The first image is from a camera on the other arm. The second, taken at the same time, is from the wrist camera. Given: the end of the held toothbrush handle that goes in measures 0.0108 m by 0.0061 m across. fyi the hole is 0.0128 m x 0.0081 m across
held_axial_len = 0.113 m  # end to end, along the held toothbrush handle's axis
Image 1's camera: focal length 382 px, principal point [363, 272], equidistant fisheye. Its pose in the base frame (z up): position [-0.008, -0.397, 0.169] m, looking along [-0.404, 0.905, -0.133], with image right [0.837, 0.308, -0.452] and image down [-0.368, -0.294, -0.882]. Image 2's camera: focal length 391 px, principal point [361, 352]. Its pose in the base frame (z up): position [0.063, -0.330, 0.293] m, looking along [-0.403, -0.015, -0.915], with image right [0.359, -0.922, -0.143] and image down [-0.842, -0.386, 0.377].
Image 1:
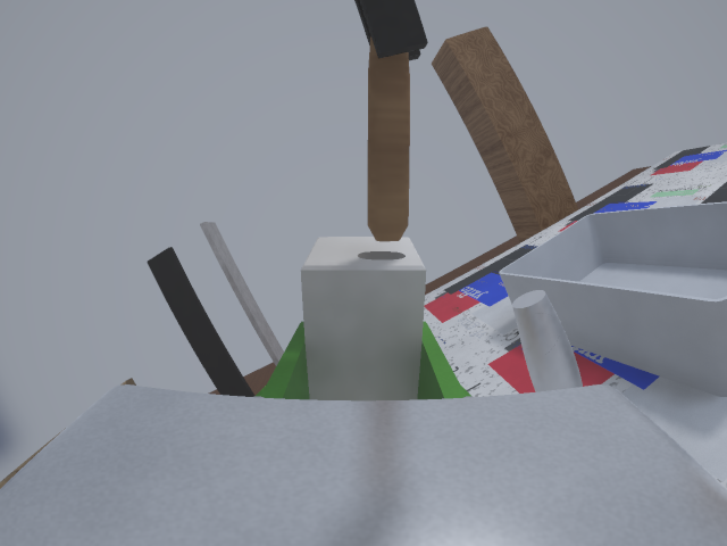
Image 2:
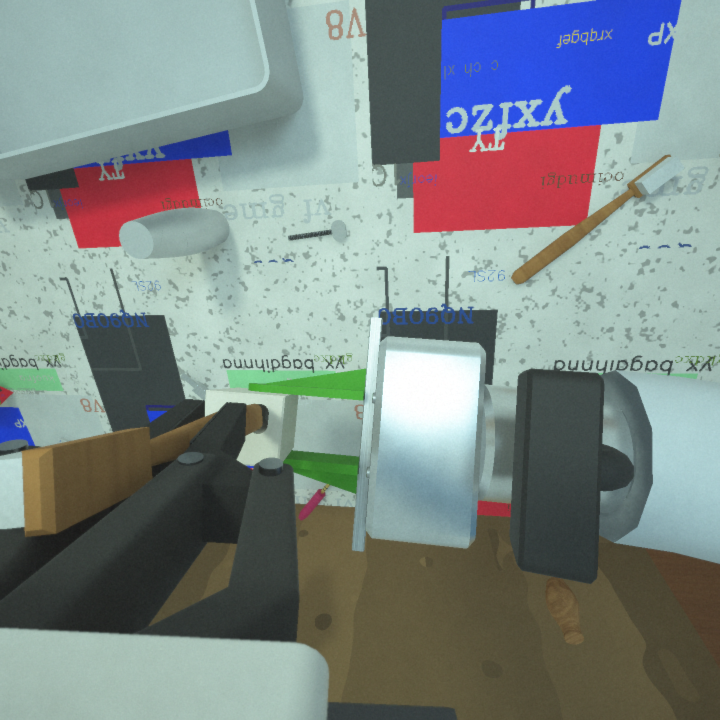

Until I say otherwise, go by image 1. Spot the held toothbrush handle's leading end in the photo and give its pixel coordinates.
[387, 240]
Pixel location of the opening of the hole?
[381, 255]
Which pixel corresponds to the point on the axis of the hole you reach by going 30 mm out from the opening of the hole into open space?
[382, 140]
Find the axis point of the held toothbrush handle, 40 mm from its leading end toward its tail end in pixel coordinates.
[388, 86]
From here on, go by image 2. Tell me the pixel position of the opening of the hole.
[258, 418]
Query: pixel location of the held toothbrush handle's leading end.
[257, 416]
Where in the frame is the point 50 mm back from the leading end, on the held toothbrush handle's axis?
[213, 431]
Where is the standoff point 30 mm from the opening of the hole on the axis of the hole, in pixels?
[240, 427]
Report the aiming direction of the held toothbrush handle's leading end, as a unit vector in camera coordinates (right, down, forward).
[-0.01, 0.07, 1.00]
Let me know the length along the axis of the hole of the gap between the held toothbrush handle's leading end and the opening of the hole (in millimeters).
4 mm
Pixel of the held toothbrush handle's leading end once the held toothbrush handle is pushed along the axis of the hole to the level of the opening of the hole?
[259, 415]
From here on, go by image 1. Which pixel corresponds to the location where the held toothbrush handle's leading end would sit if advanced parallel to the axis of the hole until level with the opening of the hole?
[387, 255]
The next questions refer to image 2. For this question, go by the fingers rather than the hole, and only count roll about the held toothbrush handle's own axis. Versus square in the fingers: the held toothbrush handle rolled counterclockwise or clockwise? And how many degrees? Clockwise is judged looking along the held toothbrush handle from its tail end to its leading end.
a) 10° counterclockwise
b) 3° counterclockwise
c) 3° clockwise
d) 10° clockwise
a
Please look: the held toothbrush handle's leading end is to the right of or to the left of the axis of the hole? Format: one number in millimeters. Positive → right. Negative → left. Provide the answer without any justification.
0
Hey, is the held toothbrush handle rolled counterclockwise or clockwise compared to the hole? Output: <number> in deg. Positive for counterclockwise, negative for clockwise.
10
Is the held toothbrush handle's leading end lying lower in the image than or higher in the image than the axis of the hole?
Higher
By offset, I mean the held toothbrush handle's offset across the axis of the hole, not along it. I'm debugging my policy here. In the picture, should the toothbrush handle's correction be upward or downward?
Downward
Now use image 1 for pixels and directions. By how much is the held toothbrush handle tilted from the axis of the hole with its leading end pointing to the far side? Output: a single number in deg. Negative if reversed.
-2
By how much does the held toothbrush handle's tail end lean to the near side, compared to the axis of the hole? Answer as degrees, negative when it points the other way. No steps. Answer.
-2
